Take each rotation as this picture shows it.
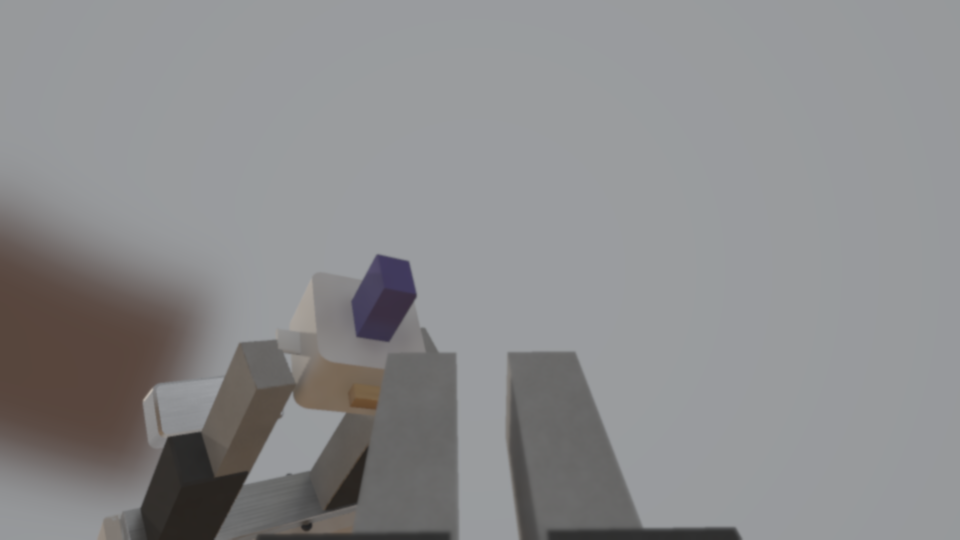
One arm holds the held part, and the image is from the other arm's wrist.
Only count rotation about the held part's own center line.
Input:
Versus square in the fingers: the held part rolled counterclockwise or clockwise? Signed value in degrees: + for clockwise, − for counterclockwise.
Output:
17
